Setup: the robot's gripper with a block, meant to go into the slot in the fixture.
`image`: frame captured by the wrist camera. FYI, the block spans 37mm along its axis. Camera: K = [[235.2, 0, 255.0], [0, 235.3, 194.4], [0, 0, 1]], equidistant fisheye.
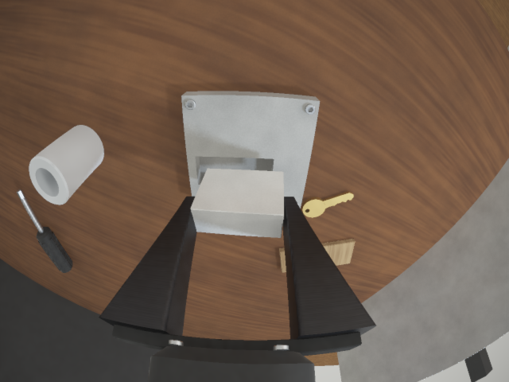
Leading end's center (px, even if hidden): (245, 181)
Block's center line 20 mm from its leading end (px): (241, 202)
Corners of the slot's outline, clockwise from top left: (195, 156), (273, 159), (271, 187), (198, 184)
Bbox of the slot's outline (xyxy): [195, 156, 273, 187]
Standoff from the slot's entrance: 10.7 mm
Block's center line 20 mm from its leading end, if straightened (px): (244, 200)
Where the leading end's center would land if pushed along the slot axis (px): (245, 172)

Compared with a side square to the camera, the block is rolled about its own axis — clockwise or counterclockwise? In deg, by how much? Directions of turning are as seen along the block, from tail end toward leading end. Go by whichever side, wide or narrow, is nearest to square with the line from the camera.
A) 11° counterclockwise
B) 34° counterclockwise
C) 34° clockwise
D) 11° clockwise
A

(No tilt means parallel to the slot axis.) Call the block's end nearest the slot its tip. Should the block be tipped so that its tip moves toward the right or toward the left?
Its tip should move toward the left.

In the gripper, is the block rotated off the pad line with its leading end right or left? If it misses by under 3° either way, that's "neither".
Right

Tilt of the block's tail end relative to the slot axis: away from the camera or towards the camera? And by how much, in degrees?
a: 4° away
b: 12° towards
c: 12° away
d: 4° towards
a

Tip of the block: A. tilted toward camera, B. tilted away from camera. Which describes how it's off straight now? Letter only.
A

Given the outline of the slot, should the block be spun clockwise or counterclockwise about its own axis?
Clockwise

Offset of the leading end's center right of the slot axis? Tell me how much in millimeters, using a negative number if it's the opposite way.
7.9

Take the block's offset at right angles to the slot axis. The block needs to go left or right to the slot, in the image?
Left
